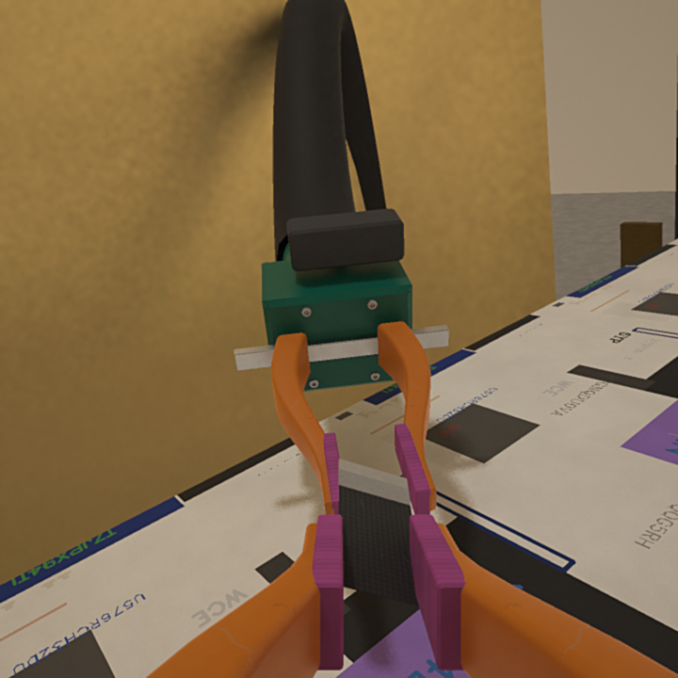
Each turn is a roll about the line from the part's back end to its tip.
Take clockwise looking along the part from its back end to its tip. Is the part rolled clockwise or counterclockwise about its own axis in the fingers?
clockwise
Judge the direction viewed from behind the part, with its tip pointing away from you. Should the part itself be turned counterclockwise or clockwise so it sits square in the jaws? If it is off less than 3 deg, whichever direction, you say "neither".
counterclockwise
